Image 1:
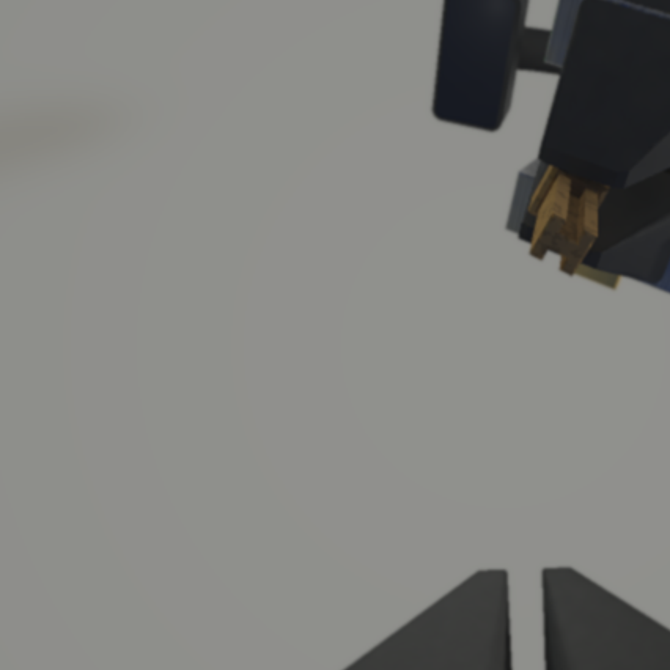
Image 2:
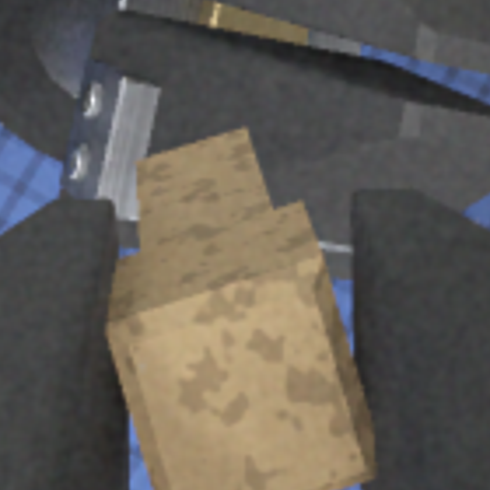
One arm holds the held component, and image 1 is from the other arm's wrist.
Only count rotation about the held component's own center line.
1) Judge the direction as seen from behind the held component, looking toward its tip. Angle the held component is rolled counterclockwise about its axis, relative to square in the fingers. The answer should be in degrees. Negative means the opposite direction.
14

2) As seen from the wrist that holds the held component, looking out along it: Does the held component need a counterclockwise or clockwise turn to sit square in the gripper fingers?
Clockwise

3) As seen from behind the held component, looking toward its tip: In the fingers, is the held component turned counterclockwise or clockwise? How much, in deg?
Counterclockwise, 14 degrees
